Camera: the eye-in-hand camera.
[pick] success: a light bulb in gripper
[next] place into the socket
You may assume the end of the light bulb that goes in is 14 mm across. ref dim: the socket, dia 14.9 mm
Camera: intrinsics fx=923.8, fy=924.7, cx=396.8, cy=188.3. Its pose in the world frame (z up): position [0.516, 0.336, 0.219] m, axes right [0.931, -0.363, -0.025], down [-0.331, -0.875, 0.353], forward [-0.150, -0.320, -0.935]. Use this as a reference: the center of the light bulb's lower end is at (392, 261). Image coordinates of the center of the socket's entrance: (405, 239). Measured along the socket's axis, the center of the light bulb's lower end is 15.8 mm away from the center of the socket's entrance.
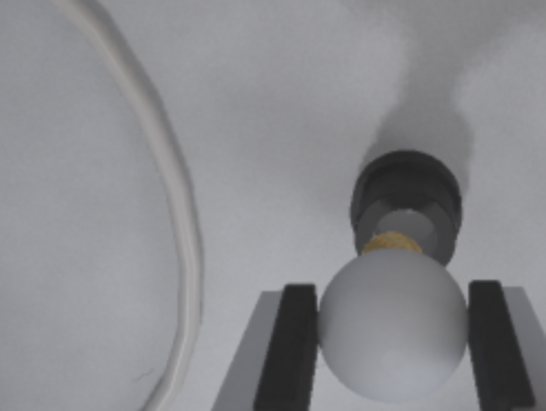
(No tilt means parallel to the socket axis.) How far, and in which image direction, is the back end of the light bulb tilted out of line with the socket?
2° to the right

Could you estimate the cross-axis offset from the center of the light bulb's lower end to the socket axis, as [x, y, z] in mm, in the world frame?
[1.7, -2.6, 0.0]

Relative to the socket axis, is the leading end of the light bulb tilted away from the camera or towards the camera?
Away

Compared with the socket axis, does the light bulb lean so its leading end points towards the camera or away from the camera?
Away

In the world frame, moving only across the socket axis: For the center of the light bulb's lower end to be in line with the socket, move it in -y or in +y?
-y

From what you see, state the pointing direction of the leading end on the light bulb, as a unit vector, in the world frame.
[-0.06, -0.04, -1.00]

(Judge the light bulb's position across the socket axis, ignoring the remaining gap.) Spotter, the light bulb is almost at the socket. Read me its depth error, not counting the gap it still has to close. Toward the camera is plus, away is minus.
+2 mm

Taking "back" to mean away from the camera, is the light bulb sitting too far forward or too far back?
too far forward

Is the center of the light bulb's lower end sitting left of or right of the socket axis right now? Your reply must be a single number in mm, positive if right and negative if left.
-3

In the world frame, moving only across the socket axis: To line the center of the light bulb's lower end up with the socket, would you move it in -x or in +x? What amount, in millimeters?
2 mm +x

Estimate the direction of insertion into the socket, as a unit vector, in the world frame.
[0.00, 0.00, -1.00]
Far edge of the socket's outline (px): (403, 268)
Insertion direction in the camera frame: [0.03, -0.35, 0.94]
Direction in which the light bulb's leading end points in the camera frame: [-0.01, -0.30, 0.95]
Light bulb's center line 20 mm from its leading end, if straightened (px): (388, 305)
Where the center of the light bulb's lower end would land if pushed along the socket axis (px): (394, 231)
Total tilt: 4°
